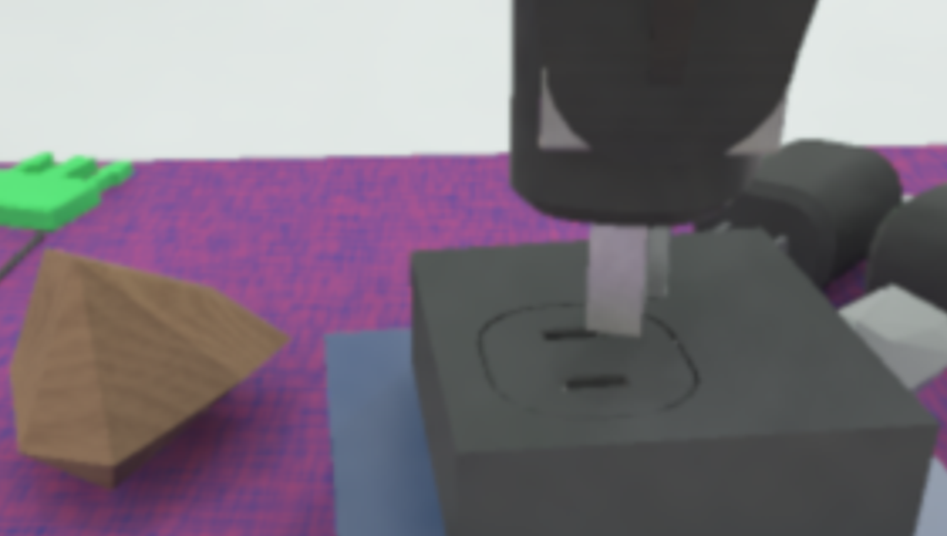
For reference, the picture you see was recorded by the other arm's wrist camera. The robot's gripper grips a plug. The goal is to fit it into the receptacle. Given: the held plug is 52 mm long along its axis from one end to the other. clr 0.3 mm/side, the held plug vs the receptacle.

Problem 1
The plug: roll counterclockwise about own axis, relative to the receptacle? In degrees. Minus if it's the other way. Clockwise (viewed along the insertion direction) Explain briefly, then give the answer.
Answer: Across its bottom, its midline runs from (601, 311) to (653, 317)
Matched to the receptacle, that would run from (601, 315) to (653, 312)
So it's rolled about 27° clockwise
Final answer: -27

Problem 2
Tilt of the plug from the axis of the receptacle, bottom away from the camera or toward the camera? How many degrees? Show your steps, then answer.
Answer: Bottom at (627, 314)
10 mm back along its center line: (632, 235)
If it were straight, that would be at (633, 237)
The difference has a component of 1.7 px away from the camera
At about 3.18 px/mm, that's 1.7 / 3.18 = 0.5 mm
Its upper end leans asin(0.5 / 10) = 3° that way, so its bottom points toward the camera
Final answer: toward, 3°

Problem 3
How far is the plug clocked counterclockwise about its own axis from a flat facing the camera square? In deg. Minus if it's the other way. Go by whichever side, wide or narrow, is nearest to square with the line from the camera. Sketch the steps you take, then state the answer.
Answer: Across its bottom, its midline runs from (601, 311) to (653, 317)
Square to the camera, that would run from (600, 313) to (654, 315)
So it's rolled about 12° clockwise
Final answer: -12

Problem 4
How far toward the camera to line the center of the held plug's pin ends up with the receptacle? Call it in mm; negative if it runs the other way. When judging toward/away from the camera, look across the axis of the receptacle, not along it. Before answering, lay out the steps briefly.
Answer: Bottom at (627, 314), receptacle at (583, 356)
Gap along the axis ≈ 3.1 mm
Pushed straight in, it lands at (625, 337)
Its miss has a component of 21.3 px away from the camera
Scale that way ≈ 3.69 px/mm
Offset = 21.3 / 3.69 = 5.8 mm
Final answer: 5.8

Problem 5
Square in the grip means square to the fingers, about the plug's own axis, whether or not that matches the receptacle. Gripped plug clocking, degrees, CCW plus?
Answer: -13°

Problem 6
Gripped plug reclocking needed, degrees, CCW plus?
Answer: +13°
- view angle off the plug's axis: 68°
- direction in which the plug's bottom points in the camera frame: [0.06, 0.89, 0.46]
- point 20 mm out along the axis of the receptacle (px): (593, 197)
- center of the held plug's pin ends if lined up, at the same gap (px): (585, 333)
